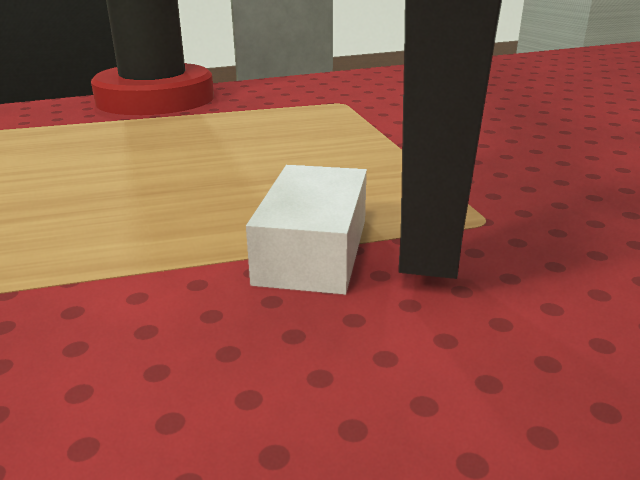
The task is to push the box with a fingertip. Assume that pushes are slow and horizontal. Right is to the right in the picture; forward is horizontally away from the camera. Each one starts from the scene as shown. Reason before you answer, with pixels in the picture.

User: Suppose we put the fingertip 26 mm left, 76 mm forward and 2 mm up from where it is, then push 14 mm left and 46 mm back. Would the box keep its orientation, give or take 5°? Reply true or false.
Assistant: Center of mass: (313, 222)
Path: (347, 176) to (318, 218)
The line of the push goes through the center of mass.
That leaves almost no lever to turn it.
Answer: true

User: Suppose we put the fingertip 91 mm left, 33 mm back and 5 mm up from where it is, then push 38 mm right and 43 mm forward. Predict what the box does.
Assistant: Center of mass: (313, 222)
Path: (151, 300) to (282, 235)
The line of the push goes through the center of mass.
That leaves almost no lever to turn it.
Answer: It slides along with almost no turn.
